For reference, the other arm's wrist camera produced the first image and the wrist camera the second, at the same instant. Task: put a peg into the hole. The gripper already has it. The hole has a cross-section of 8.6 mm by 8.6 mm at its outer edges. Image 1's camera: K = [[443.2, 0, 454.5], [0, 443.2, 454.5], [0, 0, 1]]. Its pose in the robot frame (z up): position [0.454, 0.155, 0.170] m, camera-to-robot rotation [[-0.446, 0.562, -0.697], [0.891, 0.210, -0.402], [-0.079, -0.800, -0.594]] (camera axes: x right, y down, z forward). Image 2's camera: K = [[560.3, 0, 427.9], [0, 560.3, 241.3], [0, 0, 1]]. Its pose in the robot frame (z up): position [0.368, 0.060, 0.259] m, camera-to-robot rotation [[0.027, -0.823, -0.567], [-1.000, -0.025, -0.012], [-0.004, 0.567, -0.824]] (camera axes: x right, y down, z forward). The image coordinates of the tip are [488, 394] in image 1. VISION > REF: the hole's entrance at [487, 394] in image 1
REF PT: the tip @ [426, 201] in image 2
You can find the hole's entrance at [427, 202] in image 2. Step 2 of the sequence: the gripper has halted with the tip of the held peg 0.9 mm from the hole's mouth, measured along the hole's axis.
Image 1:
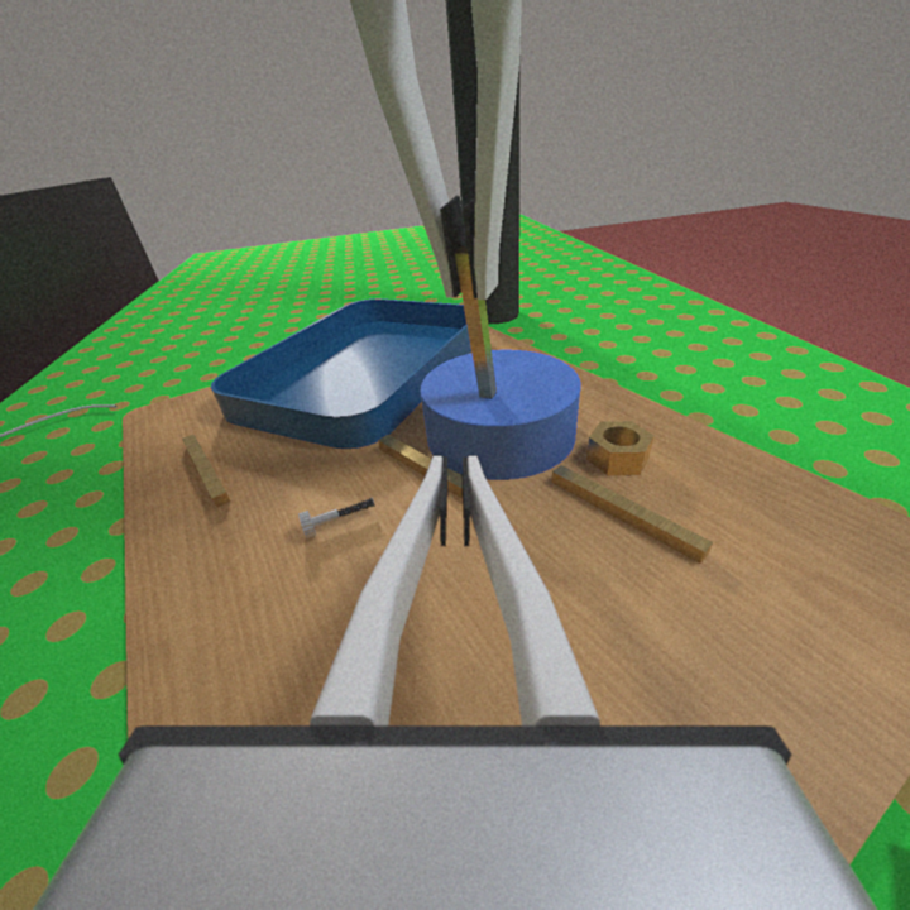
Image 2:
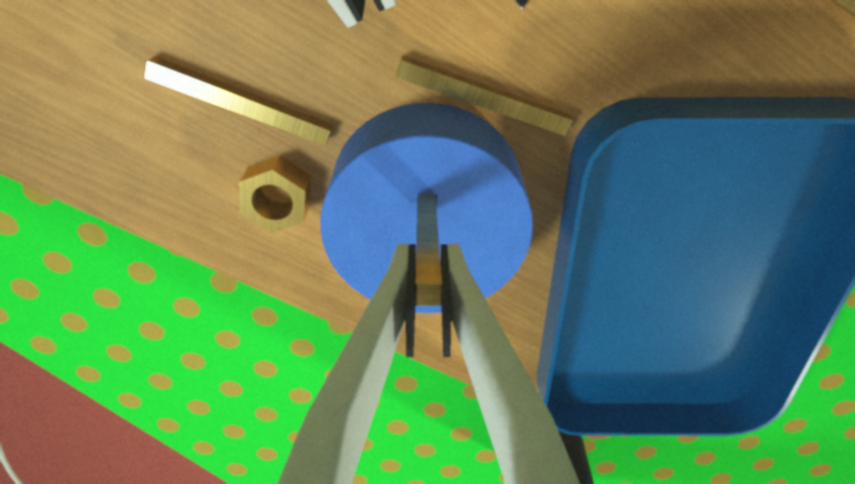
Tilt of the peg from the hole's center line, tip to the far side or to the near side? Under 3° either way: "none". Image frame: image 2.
far side

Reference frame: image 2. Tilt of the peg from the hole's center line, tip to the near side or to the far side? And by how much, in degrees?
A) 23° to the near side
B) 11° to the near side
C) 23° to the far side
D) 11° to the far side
D

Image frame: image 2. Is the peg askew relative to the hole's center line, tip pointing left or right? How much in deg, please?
left, 1°
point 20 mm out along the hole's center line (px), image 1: [486, 364]
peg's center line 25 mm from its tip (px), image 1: [482, 359]
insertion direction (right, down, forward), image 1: [0.08, 0.80, 0.59]
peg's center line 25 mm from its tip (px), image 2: [426, 222]
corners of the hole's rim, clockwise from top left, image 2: [418, 193], [437, 194], [436, 210], [418, 210]
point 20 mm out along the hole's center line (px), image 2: [427, 226]
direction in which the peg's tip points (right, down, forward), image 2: [-0.01, -0.40, 0.91]
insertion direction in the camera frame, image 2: [0.00, -0.57, 0.82]
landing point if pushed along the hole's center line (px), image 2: [426, 200]
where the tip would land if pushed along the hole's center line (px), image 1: [488, 395]

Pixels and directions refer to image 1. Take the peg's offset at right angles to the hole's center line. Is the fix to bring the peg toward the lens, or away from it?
Away from the lens, 1 mm.
